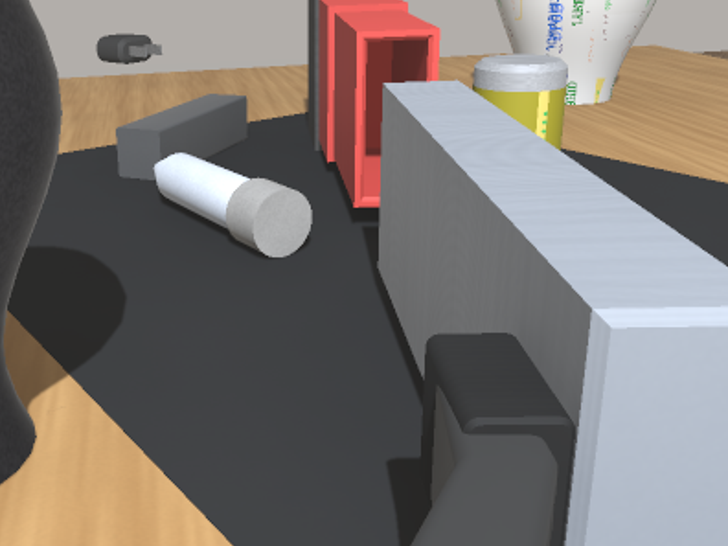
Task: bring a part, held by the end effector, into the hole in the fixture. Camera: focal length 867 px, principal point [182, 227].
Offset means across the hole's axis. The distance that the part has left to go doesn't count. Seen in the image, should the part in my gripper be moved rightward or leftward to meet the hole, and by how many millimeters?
Rightward, 2.5 mm

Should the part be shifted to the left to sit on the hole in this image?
No

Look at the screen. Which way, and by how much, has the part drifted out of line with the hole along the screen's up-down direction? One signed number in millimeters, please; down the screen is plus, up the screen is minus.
+3.2 mm

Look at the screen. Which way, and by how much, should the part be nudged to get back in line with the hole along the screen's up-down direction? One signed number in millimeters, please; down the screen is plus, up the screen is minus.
-3.2 mm

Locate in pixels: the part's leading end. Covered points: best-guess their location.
[415, 176]

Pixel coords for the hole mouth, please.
[395, 121]

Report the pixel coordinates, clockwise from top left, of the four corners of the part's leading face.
[387, 87], [450, 85], [441, 259], [382, 260]

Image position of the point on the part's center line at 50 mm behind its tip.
[475, 260]

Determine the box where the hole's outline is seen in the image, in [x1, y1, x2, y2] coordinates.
[364, 39, 429, 197]

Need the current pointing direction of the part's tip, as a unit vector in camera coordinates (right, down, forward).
[0.07, -0.32, 0.94]

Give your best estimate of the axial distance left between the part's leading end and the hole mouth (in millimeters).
42.1 mm

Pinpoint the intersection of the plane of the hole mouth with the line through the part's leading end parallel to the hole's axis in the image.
[385, 133]

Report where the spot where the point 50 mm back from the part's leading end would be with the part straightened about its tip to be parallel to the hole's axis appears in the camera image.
[474, 259]
